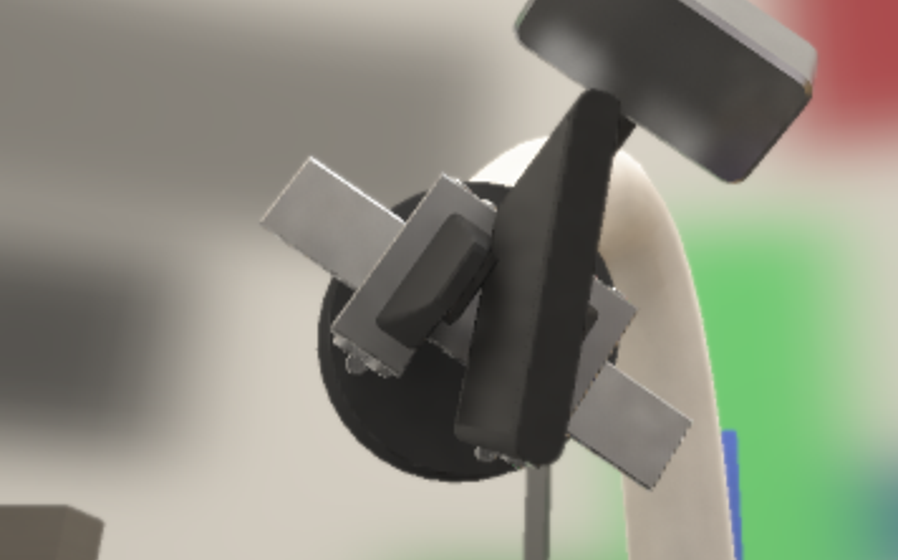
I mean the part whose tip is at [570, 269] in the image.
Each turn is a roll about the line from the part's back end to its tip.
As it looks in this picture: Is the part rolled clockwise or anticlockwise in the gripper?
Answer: anticlockwise
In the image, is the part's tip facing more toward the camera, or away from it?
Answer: toward
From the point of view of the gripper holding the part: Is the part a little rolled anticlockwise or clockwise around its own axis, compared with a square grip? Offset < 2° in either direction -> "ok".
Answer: clockwise
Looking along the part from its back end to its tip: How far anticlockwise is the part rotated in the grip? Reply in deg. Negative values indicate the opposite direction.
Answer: -23
